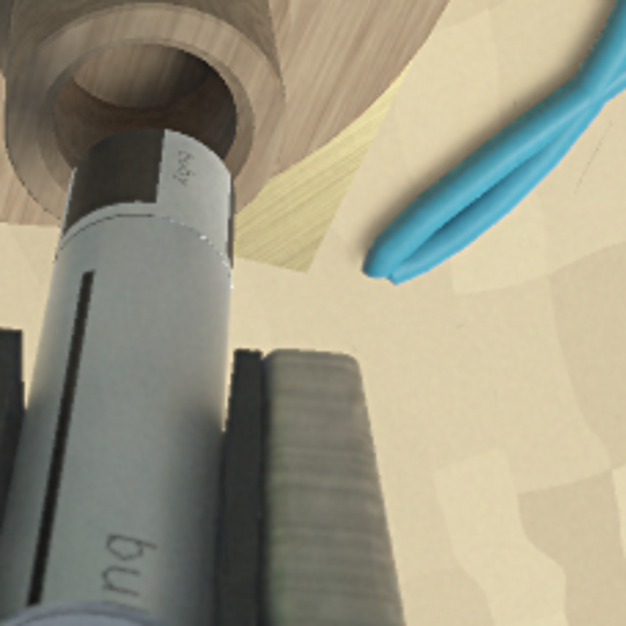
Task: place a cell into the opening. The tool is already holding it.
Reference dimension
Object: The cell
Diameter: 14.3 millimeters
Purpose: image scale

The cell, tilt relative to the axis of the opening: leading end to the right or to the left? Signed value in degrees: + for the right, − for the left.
6
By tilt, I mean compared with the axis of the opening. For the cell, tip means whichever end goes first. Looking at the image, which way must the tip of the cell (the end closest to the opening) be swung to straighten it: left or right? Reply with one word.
left
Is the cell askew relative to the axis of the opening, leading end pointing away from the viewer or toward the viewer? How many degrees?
away, 1°
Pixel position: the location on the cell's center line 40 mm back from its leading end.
[108, 554]
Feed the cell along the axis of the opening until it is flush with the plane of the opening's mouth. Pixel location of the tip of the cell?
[149, 134]
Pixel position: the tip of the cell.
[152, 196]
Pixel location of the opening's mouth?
[145, 133]
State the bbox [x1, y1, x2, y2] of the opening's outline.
[53, 52, 238, 207]
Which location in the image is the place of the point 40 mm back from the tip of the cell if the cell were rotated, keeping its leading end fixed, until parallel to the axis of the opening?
[170, 559]
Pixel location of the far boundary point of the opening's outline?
[149, 208]
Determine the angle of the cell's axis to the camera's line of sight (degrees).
36°
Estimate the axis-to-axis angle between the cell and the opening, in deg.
6°
